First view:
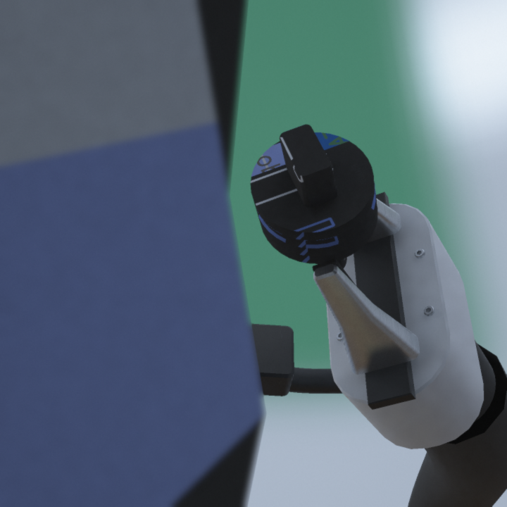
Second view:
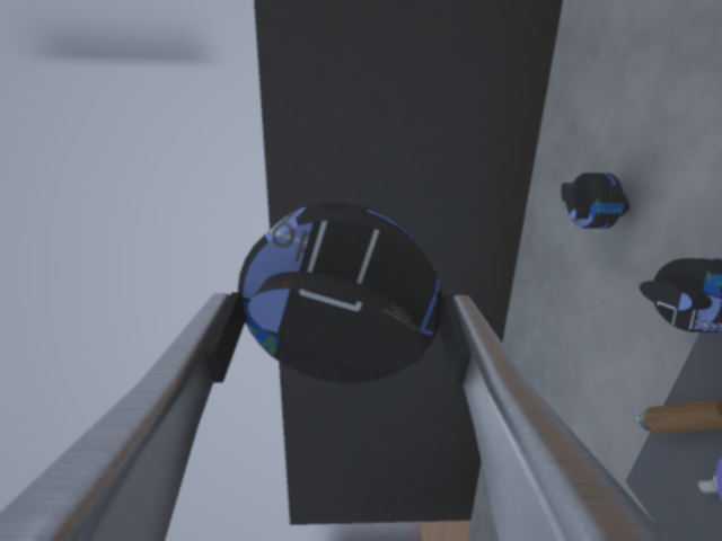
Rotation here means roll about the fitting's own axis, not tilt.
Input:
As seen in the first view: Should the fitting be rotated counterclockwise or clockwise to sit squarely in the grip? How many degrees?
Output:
17° clockwise

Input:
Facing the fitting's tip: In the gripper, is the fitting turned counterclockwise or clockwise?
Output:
Counterclockwise
